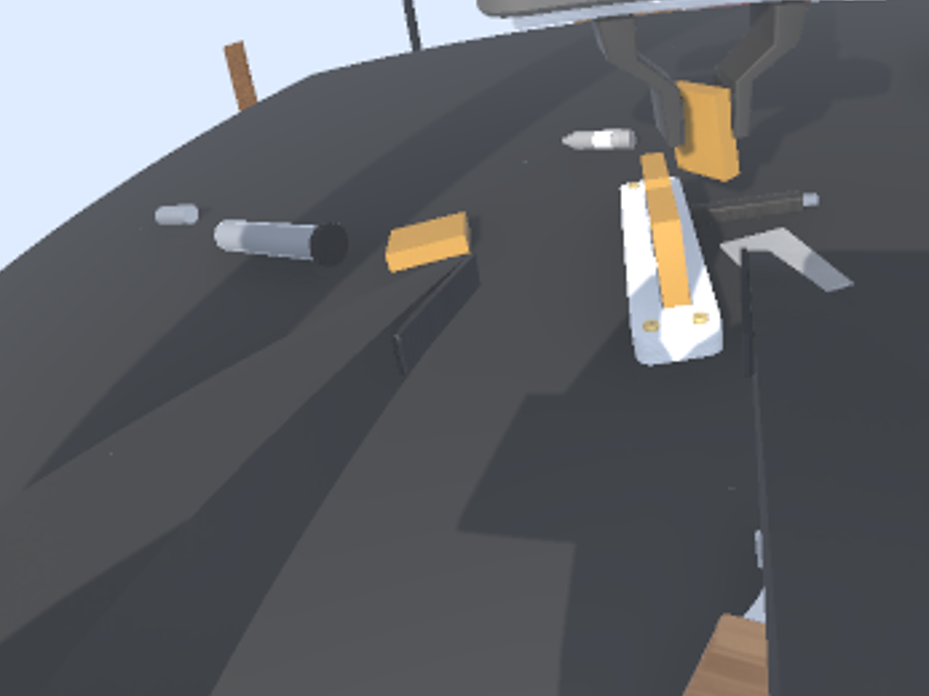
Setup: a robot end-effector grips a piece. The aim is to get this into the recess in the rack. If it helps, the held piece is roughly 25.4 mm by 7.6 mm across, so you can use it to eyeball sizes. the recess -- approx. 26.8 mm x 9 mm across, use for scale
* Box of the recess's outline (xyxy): [643, 186, 671, 216]

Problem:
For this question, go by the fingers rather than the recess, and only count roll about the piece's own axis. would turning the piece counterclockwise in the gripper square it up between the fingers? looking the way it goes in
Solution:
no

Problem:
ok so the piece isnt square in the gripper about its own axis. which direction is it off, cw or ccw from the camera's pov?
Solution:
ccw

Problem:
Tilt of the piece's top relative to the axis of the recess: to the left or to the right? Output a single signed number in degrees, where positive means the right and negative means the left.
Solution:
-2

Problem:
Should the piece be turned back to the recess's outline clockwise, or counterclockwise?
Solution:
clockwise
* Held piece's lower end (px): (708, 170)
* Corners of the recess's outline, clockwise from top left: (643, 190), (665, 186), (671, 212), (647, 216)
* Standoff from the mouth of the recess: 10.0 mm
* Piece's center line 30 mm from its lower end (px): (697, 95)

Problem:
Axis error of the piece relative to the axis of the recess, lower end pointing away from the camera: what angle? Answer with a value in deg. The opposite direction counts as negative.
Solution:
4

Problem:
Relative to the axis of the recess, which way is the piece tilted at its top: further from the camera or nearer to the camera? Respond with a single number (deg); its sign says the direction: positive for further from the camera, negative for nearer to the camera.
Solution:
-4
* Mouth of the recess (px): (656, 200)
